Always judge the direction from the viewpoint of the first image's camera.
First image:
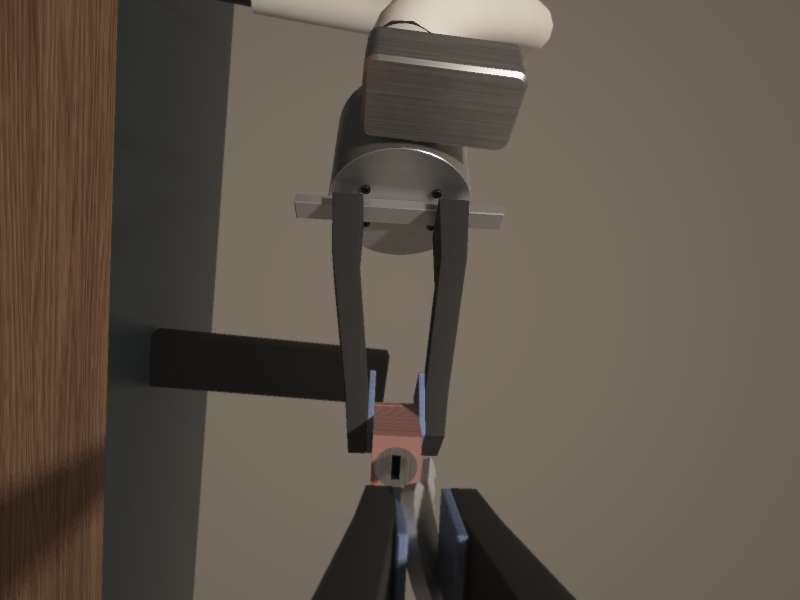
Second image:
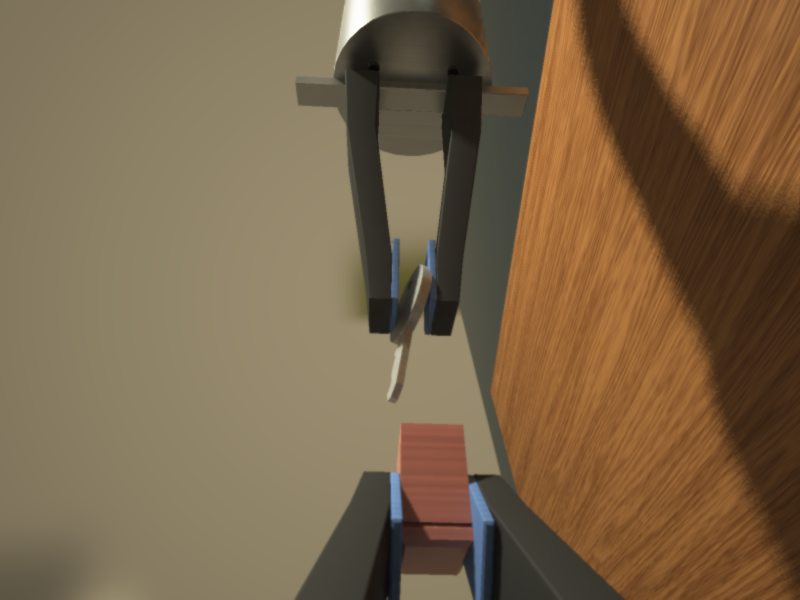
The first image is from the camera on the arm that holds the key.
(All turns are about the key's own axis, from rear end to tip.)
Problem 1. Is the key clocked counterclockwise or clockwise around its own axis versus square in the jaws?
counterclockwise

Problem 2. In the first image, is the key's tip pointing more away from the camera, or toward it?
away

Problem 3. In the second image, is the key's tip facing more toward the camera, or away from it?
toward
